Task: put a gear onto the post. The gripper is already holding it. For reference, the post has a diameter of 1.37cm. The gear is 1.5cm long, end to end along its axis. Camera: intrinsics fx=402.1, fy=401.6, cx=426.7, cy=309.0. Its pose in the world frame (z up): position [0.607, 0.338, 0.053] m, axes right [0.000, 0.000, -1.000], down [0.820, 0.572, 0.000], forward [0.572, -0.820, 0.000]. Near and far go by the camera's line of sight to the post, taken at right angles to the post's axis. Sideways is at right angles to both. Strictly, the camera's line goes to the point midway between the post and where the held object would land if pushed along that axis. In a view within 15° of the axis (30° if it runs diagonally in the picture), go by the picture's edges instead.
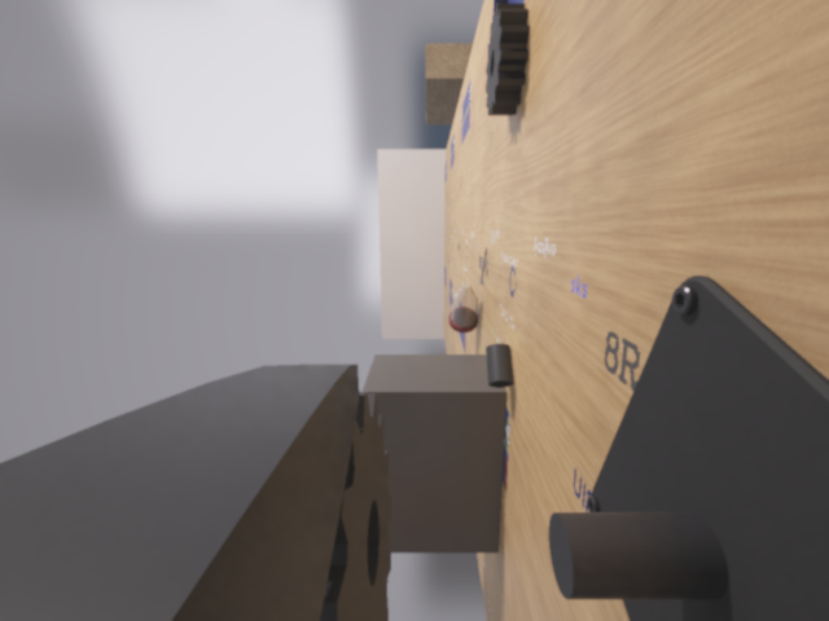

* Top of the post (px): (559, 553)
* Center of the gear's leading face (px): (373, 540)
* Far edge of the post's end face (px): (550, 553)
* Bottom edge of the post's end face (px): (566, 599)
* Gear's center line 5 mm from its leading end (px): (347, 542)
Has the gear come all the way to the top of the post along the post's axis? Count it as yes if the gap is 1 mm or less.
No
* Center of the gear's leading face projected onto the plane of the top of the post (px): (556, 540)
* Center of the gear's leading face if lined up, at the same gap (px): (372, 553)
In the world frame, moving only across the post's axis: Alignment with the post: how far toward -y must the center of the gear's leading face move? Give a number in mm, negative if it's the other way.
-2.4
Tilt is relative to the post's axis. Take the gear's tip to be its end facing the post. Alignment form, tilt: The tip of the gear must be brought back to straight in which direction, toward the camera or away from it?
The tip must be brought back 2° away from the camera.
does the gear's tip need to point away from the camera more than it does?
yes
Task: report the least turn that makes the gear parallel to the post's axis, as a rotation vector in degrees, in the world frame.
[1, -3, 0]
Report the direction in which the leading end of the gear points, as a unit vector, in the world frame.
[-0.05, -0.02, -1.00]
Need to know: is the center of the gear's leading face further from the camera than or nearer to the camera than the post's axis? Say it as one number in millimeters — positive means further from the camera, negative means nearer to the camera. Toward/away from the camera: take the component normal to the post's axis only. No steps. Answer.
1.1
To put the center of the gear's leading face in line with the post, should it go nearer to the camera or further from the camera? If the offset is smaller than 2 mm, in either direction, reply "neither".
neither
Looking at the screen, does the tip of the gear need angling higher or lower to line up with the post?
Lower
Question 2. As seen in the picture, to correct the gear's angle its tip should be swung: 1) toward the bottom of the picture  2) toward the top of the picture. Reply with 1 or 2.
1
